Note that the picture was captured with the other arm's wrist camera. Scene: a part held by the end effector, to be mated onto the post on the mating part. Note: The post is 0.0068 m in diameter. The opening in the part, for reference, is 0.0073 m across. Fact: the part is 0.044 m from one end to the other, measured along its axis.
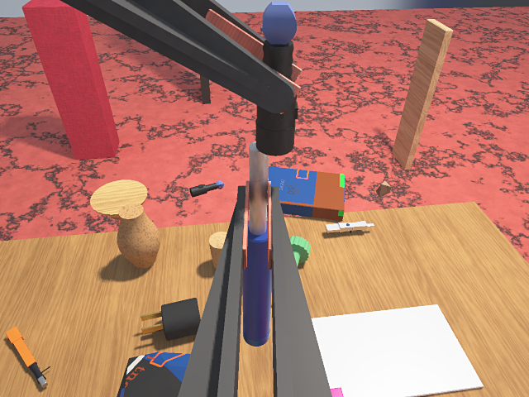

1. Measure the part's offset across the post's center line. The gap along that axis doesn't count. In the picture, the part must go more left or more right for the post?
More left

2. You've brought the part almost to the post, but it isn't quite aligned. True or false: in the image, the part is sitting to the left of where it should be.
False
